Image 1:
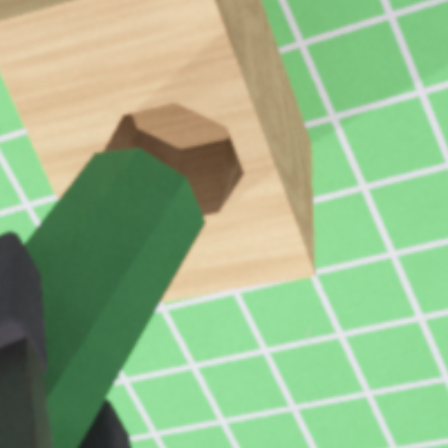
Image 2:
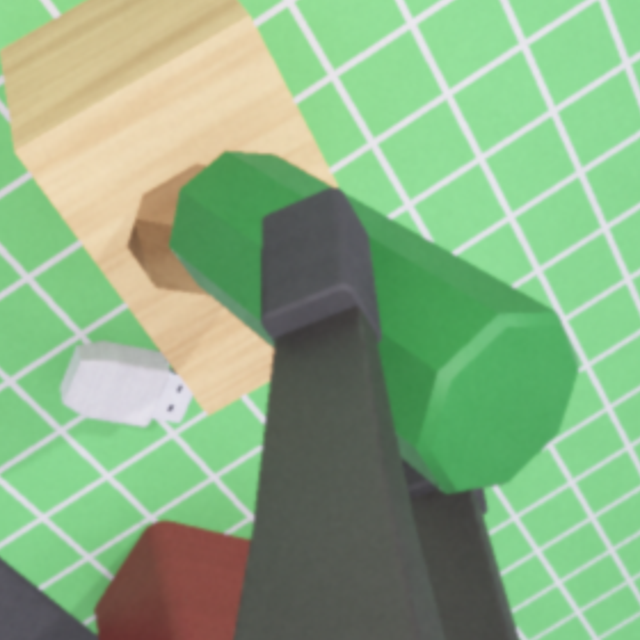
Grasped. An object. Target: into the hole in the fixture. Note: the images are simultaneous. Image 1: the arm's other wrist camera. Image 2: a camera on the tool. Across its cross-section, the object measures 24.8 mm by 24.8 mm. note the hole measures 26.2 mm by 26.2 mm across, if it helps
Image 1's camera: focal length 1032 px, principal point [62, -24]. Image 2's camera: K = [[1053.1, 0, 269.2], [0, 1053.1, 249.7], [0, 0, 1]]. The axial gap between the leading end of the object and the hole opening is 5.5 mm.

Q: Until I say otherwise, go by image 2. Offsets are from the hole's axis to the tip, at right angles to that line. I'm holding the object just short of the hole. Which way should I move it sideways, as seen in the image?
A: Left.
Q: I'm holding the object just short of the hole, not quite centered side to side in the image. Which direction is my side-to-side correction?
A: Leftward.
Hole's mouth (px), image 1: [171, 164]
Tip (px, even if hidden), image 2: [233, 217]
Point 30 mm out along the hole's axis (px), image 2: [243, 324]
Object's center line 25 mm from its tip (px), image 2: [309, 270]
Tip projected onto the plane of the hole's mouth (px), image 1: [146, 183]
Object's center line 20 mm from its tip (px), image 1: [98, 267]
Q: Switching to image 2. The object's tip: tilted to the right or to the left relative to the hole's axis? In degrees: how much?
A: Left, 17 degrees
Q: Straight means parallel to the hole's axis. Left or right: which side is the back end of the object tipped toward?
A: Right
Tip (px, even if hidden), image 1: [143, 200]
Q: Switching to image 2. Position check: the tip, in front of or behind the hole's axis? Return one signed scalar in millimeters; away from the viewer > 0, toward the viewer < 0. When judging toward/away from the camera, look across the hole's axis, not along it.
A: -3.7
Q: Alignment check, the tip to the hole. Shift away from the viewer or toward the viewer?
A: Away
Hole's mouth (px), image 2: [203, 232]
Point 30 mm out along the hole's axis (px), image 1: [153, 263]
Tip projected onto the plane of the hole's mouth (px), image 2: [225, 202]
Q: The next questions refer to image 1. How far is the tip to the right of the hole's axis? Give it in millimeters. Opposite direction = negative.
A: -4.0
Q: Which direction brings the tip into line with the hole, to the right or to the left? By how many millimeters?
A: Right, 4.0 mm
